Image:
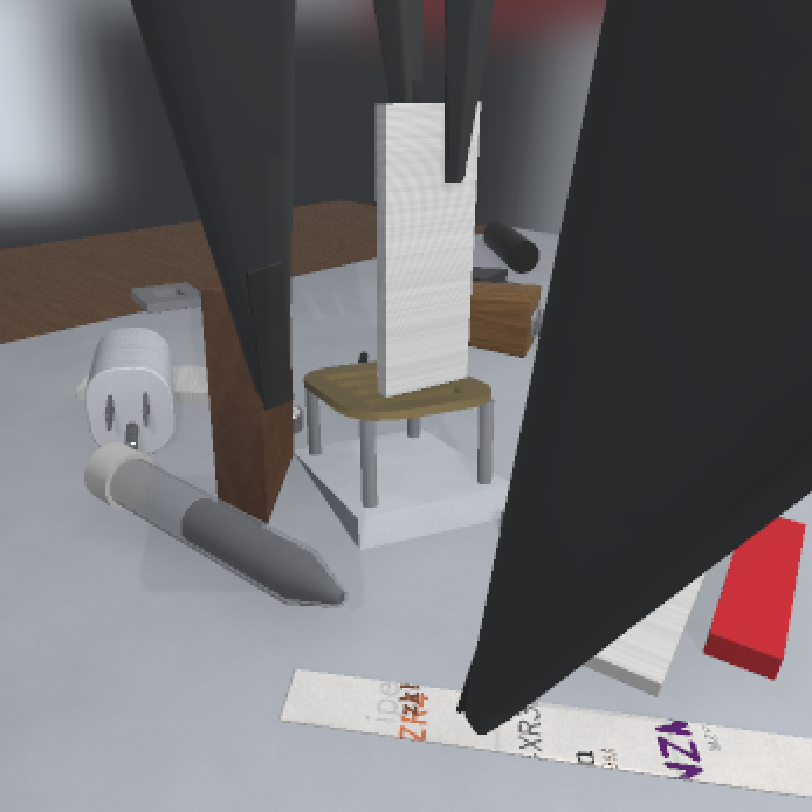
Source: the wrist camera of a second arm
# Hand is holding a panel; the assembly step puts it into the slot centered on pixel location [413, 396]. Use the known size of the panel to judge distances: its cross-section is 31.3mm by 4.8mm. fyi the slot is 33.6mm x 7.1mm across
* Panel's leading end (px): (423, 385)
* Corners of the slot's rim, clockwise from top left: (362, 400), (453, 386), (464, 391), (371, 405)
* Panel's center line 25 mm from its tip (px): (424, 307)
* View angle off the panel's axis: 69°
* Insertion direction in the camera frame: [0.04, 0.94, 0.34]
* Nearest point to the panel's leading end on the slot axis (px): (413, 381)
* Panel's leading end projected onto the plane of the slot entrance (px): (423, 401)
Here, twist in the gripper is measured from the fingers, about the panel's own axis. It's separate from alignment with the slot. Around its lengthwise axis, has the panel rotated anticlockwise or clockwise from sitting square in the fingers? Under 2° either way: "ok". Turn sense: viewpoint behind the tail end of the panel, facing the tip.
Clockwise
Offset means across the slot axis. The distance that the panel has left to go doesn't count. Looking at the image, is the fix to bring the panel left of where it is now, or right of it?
The fix is to bring it left.
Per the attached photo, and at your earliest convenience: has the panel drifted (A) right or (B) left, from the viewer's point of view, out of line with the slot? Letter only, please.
A
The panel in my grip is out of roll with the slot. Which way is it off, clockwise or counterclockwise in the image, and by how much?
Counterclockwise, by 9°.
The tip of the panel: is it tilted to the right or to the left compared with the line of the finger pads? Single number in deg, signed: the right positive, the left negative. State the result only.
-4
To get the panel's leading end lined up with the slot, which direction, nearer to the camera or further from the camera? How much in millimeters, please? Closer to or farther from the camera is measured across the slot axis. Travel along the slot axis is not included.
Hard to tell from this view: somewhere between 1.0 mm further and 13.0 mm further. I'd look again from closer, or from another side.
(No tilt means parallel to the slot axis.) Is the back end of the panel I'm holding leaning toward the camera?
Yes.
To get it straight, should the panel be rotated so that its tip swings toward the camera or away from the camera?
Toward the camera
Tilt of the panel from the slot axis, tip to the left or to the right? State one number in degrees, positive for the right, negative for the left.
-1
